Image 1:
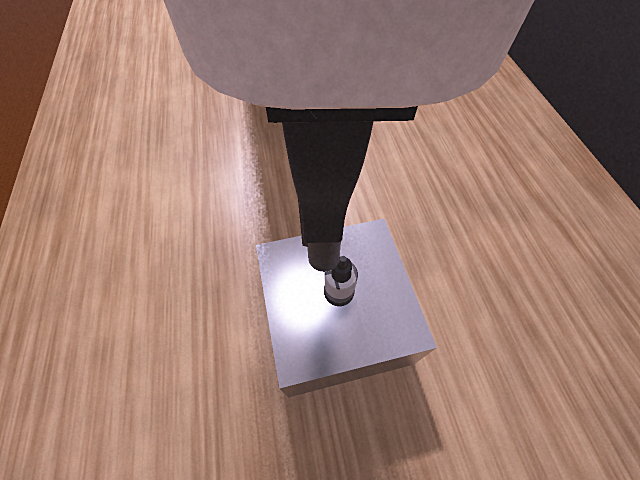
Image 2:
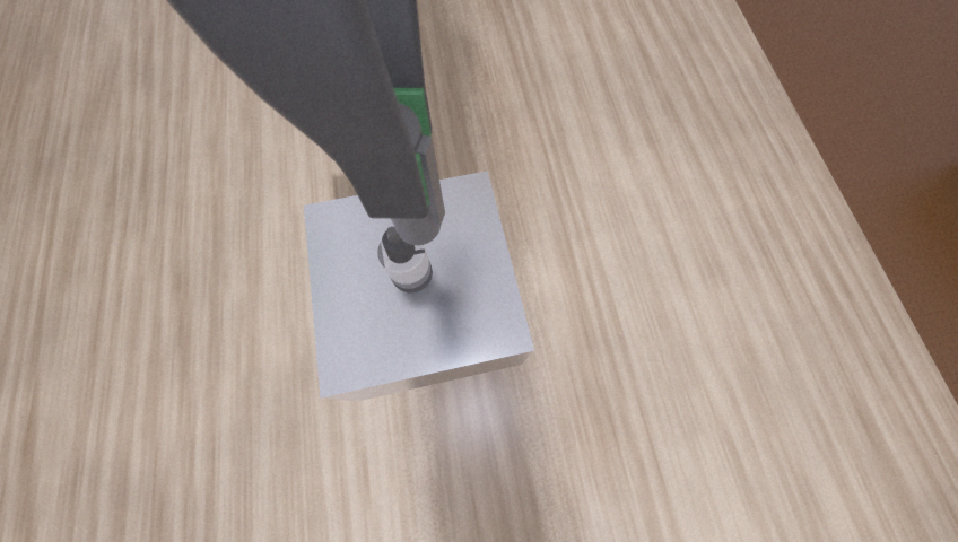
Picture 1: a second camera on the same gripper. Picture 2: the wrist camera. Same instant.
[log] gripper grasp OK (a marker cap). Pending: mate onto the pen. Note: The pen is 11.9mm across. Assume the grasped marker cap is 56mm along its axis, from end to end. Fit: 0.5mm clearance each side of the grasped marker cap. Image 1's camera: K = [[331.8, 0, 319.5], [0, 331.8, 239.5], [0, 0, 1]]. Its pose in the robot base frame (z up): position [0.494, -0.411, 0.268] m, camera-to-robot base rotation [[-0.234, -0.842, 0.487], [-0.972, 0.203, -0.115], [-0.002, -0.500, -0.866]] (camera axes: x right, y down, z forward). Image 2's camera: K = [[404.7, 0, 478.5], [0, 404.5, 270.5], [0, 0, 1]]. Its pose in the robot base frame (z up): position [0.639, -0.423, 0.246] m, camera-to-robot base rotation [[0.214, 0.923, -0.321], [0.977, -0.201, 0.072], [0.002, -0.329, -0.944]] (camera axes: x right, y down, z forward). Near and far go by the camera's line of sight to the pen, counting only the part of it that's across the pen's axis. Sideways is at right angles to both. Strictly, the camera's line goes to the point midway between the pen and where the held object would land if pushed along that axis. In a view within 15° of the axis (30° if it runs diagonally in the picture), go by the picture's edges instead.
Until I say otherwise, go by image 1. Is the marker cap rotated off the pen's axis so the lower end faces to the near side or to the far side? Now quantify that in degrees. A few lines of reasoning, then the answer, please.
If it were straight, the marker cap would be seen about 27° from end-on
It's seen about 30° from end-on
Its top leans 30 - 27 = 3° to the far side, so its lower end points to the near side
So: Near side, 3°
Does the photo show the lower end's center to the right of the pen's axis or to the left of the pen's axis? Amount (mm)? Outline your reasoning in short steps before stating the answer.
Lower end at (323, 258), pen at (343, 258)
Gap along the axis ≈ 3.1 mm
Pushed straight on, it lands at (323, 260)
Its miss has a component of 19.2 px left
Scale that way ≈ 1.86 px/mm
Offset = 19.2 / 1.86 = 10.3 mm
So: Left, 10.3 mm
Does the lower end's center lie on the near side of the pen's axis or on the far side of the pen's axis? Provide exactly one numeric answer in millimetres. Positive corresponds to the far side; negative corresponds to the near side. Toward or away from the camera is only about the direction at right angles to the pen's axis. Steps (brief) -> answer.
Image 1: lower end at (323, 258), pen at (343, 258)
Image 2: lower end at (418, 224), pen at (391, 230)
Let g be the gap along the axis, d the offset away from image 1's camera, and s the offset to the right in image 1
s ≈ -10.3 mm
In image 1 it looks -1.1 mm out along the axis: 0.45 g + 0.89 d + 0.06 s = -1.1
In image 2 it looks -2.0 mm out along the axis: 0.46 g - 0.74 d + 0.48 s = -2.0
Solving: g = 3.0 mm, d = -2.1 mm
So: -2.1
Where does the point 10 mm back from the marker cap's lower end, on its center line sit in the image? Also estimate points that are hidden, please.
(323, 248)
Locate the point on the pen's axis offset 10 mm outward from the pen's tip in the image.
(344, 249)
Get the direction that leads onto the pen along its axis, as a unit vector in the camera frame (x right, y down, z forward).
[0.00, 0.50, 0.87]
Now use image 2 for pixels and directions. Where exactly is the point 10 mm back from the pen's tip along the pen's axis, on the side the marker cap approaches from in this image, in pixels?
(385, 218)
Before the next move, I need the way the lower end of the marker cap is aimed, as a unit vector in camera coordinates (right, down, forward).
[0.00, 0.28, 0.96]
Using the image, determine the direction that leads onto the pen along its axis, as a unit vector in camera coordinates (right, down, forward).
[0.00, 0.33, 0.94]
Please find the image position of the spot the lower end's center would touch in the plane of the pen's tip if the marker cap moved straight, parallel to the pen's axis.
(419, 228)
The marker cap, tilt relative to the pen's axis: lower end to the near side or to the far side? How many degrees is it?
Far side, 3°
